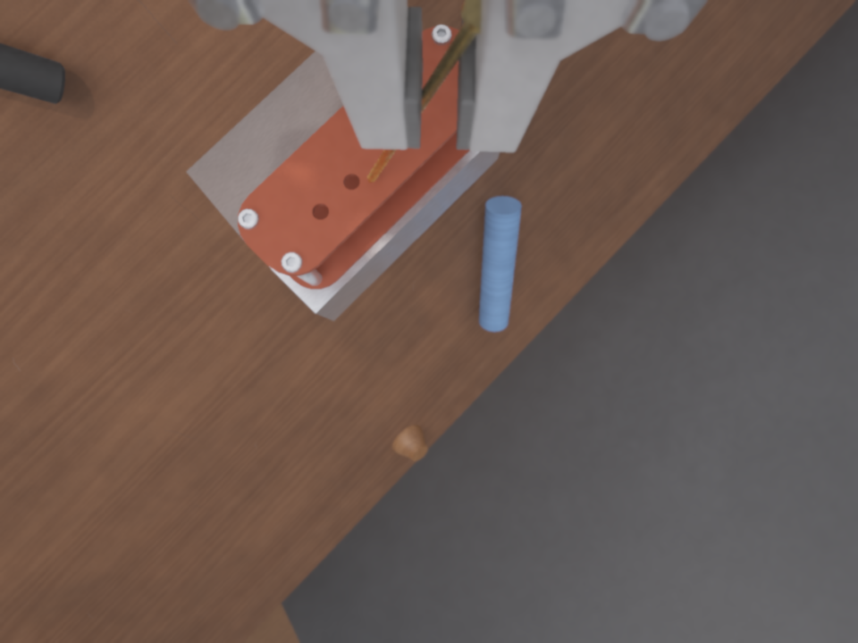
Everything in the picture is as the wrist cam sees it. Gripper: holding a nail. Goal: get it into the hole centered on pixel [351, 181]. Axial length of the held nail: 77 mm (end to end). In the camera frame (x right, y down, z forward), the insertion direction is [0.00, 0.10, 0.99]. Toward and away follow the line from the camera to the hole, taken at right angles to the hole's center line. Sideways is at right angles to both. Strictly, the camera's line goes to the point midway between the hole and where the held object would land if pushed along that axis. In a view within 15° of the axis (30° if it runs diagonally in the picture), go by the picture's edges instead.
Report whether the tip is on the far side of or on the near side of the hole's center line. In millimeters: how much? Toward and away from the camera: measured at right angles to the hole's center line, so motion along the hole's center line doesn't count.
near side, 2.1 mm
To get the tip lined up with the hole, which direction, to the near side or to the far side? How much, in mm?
far side, 2.1 mm
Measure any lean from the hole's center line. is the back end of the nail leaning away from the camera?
no
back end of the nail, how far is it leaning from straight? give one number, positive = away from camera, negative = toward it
-9°
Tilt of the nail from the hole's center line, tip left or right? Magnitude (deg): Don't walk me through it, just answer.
left, 17 degrees
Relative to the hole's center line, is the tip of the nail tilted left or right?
left
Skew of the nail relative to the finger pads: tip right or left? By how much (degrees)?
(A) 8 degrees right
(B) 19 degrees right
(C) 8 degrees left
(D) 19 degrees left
D
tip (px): [368, 182]
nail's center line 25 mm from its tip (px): [390, 149]
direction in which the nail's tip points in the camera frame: [-0.33, 0.07, 0.94]
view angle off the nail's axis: 22 degrees
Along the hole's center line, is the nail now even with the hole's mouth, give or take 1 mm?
yes
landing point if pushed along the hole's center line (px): [369, 182]
